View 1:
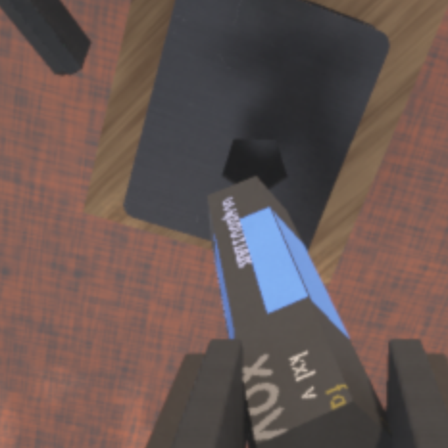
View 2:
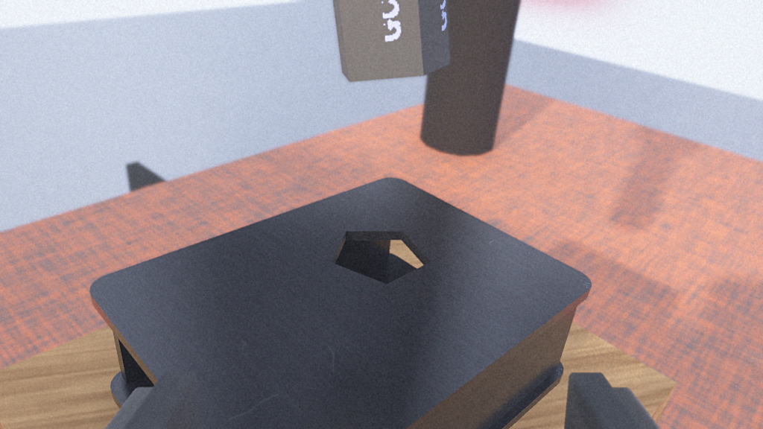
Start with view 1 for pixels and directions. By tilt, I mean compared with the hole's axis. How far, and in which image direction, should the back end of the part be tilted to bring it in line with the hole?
13° to the left
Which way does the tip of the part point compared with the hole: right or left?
Left
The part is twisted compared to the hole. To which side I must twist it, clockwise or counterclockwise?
Clockwise
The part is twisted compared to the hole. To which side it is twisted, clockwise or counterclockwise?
Counterclockwise
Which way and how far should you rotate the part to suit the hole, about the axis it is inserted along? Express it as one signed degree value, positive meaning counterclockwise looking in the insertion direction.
-20°
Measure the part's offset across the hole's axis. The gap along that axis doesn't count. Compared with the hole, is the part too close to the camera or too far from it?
Too close
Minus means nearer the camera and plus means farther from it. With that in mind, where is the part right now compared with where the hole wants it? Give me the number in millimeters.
-1.2 mm
